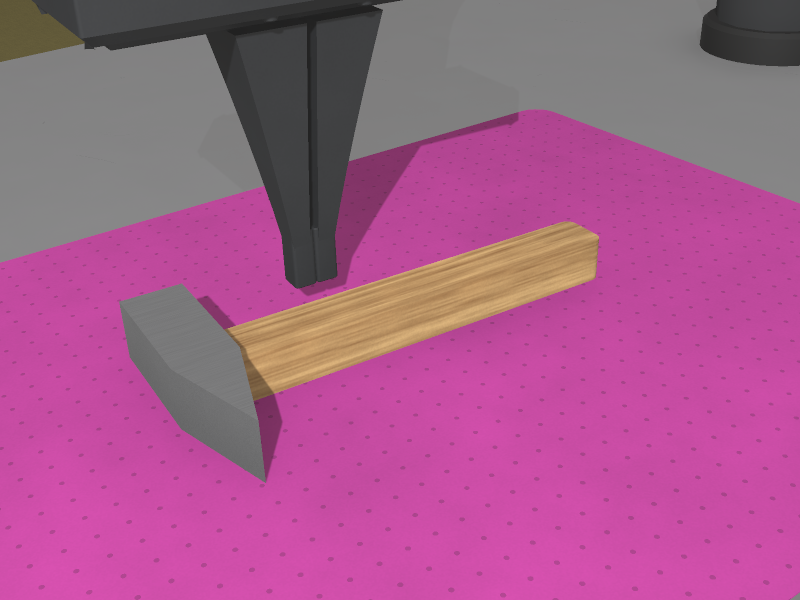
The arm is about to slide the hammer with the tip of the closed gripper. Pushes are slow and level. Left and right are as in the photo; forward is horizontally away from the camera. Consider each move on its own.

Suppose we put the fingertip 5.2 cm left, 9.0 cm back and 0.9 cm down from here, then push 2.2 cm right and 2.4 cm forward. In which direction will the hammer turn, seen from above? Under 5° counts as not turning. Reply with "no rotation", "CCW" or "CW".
CCW

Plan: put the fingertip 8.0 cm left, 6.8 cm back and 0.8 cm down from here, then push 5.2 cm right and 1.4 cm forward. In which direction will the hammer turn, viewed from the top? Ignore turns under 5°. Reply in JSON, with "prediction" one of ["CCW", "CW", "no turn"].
{"prediction": "no turn"}

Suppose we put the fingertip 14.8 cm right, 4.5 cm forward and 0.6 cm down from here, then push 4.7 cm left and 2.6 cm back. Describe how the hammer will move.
It slides along with almost no turn.
